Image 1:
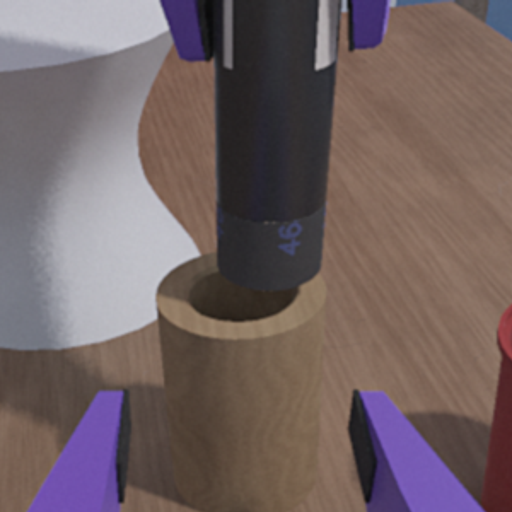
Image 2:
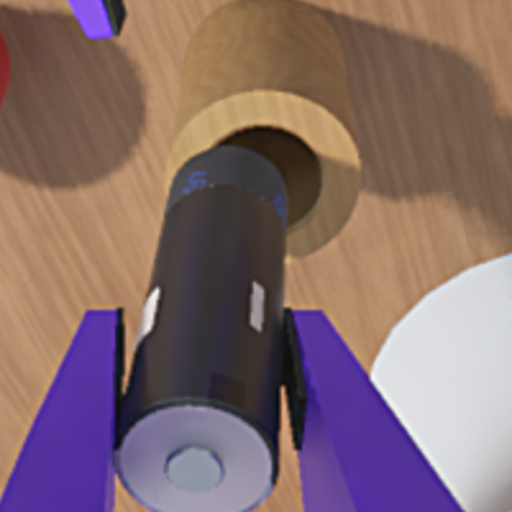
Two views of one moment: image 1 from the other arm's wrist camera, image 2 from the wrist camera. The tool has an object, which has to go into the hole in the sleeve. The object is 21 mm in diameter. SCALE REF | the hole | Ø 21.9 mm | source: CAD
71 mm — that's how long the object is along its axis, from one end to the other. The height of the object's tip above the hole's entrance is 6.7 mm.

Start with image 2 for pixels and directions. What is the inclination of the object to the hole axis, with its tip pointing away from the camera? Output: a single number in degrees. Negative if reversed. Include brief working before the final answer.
Tip at x=227, y=199
50 mm back along its center line: x=207, y=369
If it were straight, that would be at x=217, y=373
The difference has a component of 3.2 px closer to the camera
At about 5.68 px/mm, that's 3.2 / 5.68 = 0.6 mm
Its back end leans asin(0.6 / 50) = 1° that way, so its tip points farther from the camera
Answer: 1
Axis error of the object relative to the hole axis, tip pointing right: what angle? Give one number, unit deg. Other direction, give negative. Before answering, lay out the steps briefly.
Tip at x=227, y=199
50 mm back along its center line: x=207, y=369
If it were straight, that would be at x=217, y=373
The difference has a component of 10.8 px left
At about 7.18 px/mm, that's 10.8 / 7.18 = 1.5 mm
Its back end leans asin(1.5 / 50) = 2° that way, so its tip points right
Answer: 2
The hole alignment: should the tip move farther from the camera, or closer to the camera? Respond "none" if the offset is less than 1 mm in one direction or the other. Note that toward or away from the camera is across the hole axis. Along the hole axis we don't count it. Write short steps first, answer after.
Image 2: tip at x=227, y=199, hole at x=262, y=183
Image 1: tip at x=268, y=264, hole at x=240, y=290
Let g be the gap along the axis, d the offset away from image 2's camera, and s the offset to the right in image 2
s ≈ -6.0 mm
In image 2 it looks 2.8 mm out along the axis: 0.46 g + 0.88 d + 0.03 s = 2.8
In image 1 it looks 5.1 mm out along the axis: 0.85 g + 0.51 d + 0.1 s = 5.1
Solving: g = 6.8 mm, d = -0.2 mm
Answer: none
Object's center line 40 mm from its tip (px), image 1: x=275, y=56
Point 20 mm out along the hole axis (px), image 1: x=238, y=200
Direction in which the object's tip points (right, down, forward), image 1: [0.03, 0.75, 0.66]
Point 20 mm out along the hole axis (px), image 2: x=261, y=240
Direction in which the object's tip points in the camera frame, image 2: [0.11, -0.59, 0.80]
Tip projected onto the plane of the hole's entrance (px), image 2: x=229, y=181
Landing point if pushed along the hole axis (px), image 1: x=268, y=293
